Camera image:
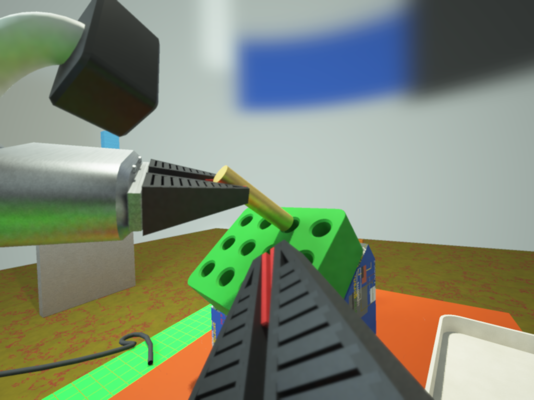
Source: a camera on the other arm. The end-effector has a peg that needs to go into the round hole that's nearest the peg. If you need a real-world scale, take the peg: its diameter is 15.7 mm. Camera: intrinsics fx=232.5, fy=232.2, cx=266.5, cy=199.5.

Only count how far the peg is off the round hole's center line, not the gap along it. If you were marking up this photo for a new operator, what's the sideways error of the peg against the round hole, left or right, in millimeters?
Left, 1.8 mm
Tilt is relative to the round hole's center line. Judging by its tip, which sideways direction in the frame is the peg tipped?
Right
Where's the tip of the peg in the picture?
[286, 223]
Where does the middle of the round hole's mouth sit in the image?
[289, 224]
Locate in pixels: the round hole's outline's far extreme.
[286, 220]
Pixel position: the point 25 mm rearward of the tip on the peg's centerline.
[266, 208]
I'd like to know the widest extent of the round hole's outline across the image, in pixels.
18 px
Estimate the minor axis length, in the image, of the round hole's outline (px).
11 px
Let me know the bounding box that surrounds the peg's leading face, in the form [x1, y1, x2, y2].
[279, 215, 293, 231]
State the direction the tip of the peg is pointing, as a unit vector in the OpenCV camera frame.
[0.69, 0.53, 0.49]
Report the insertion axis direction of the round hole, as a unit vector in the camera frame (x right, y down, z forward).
[0.50, 0.73, 0.46]
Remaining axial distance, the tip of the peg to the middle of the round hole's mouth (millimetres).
3.7 mm
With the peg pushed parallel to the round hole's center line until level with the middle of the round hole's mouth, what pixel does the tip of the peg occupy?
[288, 226]
